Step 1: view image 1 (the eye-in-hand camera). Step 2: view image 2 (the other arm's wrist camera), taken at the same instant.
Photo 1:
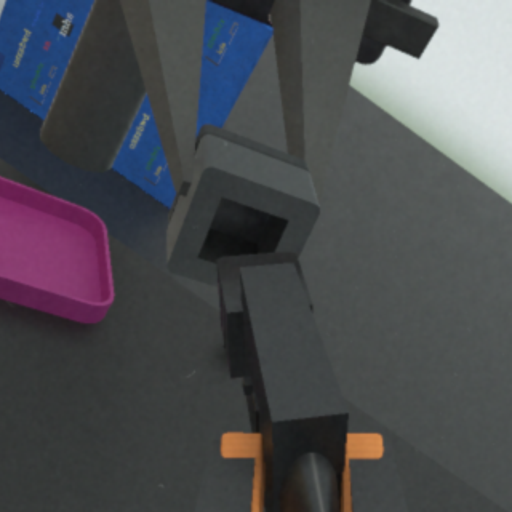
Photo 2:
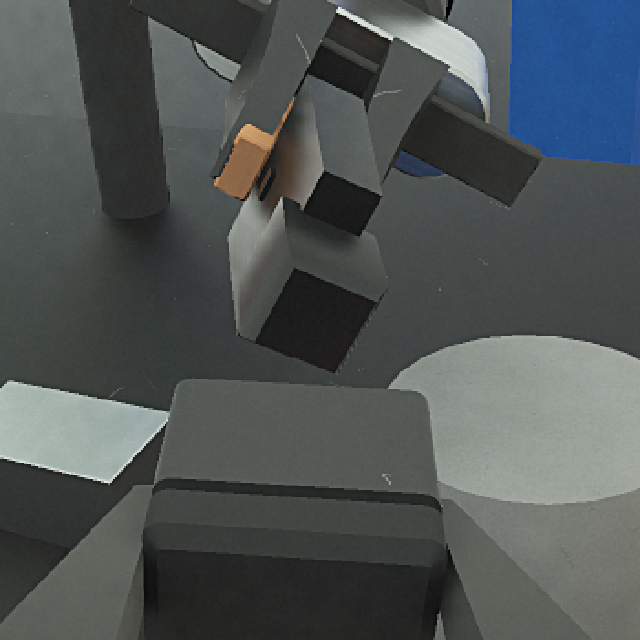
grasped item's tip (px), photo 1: (255, 280)
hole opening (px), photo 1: (242, 239)
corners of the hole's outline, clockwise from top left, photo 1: (221, 196), (289, 220), (262, 278), (197, 257)
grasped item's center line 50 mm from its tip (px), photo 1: (304, 480)
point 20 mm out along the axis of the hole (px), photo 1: (249, 289)
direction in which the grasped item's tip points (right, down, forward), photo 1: [-0.20, -0.67, 0.72]
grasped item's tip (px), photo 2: (315, 322)
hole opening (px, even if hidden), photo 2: (295, 485)
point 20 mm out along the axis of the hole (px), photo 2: (300, 383)
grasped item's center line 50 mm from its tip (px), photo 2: (294, 176)
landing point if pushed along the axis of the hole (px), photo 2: (311, 444)
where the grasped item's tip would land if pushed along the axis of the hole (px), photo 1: (246, 215)

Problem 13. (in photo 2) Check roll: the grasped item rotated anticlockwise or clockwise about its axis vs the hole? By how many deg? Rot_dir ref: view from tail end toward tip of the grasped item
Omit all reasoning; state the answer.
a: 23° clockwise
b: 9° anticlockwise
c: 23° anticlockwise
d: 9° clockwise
c

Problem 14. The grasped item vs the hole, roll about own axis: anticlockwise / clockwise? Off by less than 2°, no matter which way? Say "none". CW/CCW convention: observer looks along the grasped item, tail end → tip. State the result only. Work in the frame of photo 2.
anticlockwise

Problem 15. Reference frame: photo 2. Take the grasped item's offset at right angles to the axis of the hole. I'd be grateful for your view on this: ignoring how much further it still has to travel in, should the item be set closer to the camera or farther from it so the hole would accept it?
farther

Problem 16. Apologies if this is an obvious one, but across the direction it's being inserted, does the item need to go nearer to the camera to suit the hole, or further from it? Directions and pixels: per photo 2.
further

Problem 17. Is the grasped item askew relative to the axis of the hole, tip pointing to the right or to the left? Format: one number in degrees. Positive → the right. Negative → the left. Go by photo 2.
5

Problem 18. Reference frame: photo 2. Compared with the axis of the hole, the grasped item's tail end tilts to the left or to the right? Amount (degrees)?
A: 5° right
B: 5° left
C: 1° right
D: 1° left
B

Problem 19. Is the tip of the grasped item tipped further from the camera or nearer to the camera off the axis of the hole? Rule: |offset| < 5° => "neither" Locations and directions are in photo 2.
neither
